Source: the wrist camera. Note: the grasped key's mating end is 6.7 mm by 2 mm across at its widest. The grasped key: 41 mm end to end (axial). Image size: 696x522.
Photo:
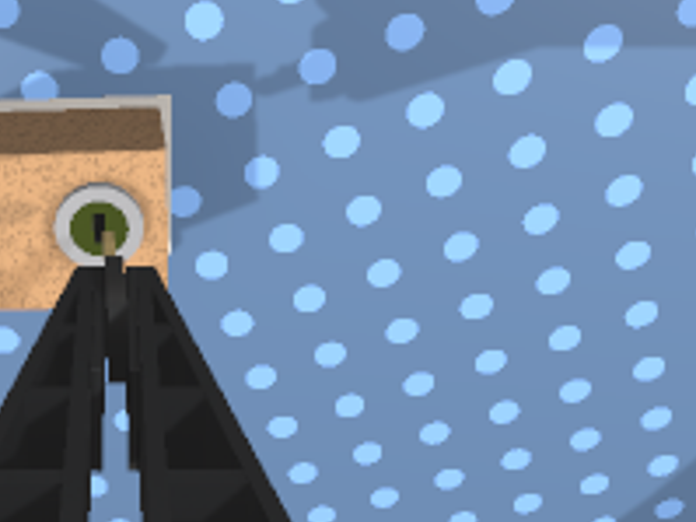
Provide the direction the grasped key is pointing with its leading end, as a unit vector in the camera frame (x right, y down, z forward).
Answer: [-0.04, -0.48, 0.88]
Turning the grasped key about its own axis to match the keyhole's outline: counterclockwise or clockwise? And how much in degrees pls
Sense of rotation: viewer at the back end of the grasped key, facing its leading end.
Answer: Unclear from this view: somewhere between 18° clockwise and 10° counterclockwise. I'd look again from closer, or from another side.
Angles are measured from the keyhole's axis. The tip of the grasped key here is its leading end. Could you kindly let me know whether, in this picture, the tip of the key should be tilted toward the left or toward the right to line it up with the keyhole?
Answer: The tip should be tilted toward the right.
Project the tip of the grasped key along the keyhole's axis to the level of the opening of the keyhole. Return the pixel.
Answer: [108, 207]
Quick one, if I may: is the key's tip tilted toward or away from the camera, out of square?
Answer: Toward
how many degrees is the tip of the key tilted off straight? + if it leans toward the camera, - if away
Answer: +3°
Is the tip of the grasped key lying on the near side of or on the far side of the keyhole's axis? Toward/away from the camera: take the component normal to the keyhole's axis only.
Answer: near side
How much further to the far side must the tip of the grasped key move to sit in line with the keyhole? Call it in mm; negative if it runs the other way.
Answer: 5.0
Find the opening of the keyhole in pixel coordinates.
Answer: [99, 228]
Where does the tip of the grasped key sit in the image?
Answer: [108, 235]
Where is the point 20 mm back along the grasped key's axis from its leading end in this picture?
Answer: [112, 285]
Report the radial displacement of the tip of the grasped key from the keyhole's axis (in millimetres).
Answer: 5.3 mm
